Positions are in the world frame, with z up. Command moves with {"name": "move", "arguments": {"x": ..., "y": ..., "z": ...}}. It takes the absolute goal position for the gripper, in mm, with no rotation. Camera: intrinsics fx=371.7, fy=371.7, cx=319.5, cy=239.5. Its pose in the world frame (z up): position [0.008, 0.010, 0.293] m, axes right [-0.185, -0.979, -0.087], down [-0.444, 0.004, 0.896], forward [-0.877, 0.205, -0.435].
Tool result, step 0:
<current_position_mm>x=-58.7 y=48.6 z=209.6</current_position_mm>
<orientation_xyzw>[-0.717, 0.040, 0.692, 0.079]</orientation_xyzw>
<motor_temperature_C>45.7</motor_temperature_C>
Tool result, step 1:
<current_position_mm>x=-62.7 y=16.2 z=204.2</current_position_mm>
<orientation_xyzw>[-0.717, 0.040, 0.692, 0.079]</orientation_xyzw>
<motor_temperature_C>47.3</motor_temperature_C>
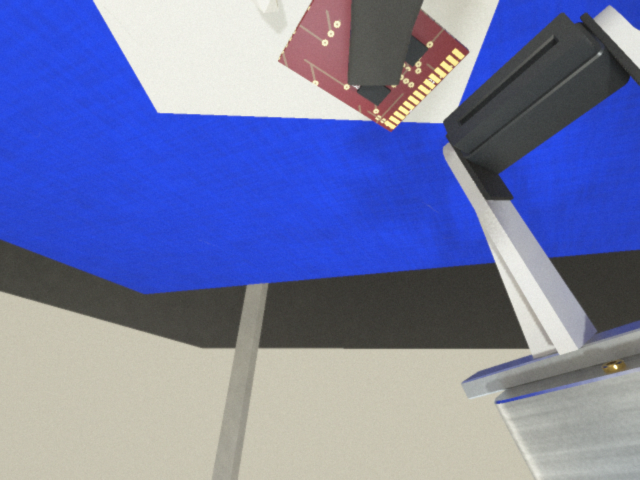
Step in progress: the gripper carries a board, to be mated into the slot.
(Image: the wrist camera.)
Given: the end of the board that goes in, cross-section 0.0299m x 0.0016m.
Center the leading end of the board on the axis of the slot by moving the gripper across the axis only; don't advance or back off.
{"name": "move", "arguments": {"x": -53.3, "y": 7.0, "z": 201.3}}

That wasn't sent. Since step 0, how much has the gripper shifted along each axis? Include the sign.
x=-4.0 y=-32.4 z=-5.4

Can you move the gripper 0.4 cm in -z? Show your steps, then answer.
Now at x=-62.7 y=16.2 z=204.2
Move by x=0.0 y=0.0 z=-4.0
x: -62.7 + 0.0 = -62.7
y: 16.2 + 0.0 = 16.2
z: 204.2 - 4.0 = 200.2
Final answer: {"name": "move", "arguments": {"x": -62.7, "y": 16.2, "z": 200.2}}
